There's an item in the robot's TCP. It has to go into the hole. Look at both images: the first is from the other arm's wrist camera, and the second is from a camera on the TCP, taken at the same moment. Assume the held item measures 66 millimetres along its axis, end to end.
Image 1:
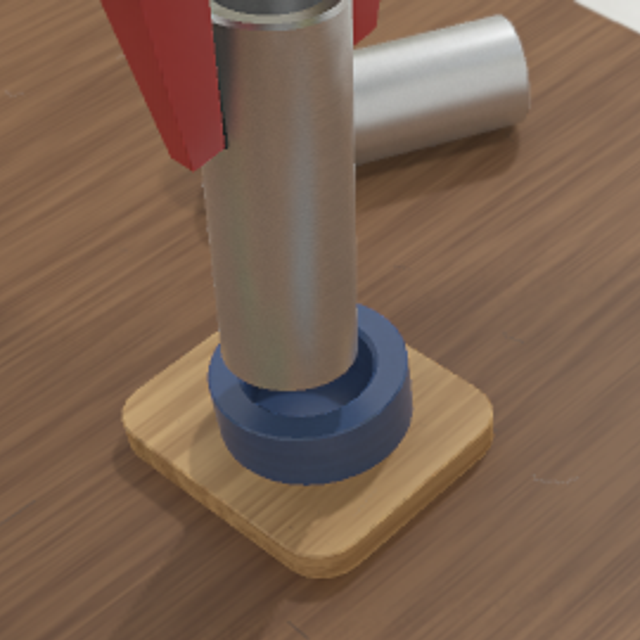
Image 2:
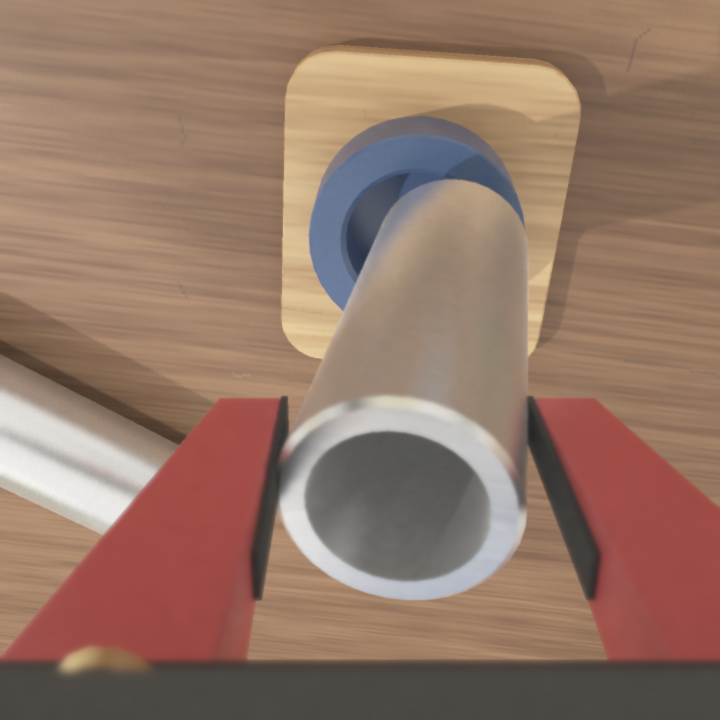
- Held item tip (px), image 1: [289, 346]
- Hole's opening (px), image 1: [307, 364]
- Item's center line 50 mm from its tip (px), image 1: [274, 90]
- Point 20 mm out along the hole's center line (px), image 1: [292, 284]
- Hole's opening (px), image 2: [416, 242]
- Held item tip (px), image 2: [451, 253]
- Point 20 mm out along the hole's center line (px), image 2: [418, 291]
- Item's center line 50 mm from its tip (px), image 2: [416, 417]
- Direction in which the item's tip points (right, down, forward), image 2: [0.17, -0.48, 0.86]
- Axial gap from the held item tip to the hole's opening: 10.5 mm
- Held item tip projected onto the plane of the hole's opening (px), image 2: [448, 229]
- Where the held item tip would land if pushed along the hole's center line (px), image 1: [297, 387]

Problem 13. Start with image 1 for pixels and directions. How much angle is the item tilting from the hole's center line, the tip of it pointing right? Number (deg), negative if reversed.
-6

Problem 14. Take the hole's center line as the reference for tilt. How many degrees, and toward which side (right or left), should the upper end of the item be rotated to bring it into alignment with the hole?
6° to the left

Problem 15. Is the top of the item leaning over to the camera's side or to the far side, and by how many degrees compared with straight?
To the far side, 5 degrees.

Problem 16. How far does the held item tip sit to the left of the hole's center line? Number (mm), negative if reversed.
2.6

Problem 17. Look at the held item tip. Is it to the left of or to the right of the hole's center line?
Left

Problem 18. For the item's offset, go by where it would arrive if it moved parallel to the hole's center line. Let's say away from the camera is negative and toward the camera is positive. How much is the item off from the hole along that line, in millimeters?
+5.5 mm

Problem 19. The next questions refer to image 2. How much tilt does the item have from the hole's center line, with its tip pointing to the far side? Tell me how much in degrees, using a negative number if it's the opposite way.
1

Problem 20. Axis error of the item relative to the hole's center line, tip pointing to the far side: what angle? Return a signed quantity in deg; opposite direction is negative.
1

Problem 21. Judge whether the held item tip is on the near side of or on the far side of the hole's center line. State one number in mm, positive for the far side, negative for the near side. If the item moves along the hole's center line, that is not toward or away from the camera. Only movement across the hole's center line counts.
-1.8

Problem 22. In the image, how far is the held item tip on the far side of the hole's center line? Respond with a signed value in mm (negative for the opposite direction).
-1.8

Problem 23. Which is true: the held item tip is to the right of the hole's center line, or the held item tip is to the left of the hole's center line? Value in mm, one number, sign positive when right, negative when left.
5.8

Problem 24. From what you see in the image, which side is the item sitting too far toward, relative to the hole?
The right
